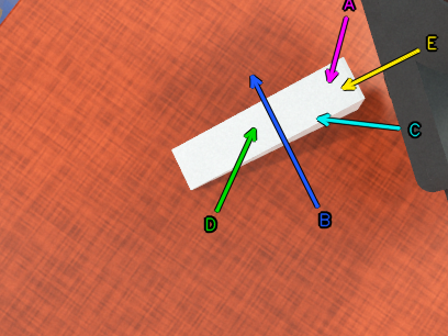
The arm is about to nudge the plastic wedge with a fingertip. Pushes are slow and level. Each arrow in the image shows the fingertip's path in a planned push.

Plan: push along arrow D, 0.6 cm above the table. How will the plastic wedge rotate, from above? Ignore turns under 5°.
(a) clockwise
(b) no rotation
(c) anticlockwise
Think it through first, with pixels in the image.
The push goes from (217, 210) to (253, 130).
In the image, it goes mostly up.
The center of mass is at (288, 115).
The push's line passes left of the center of mass.
Pushing up, left of the center of mass, turns it clockwise.
Answer: a
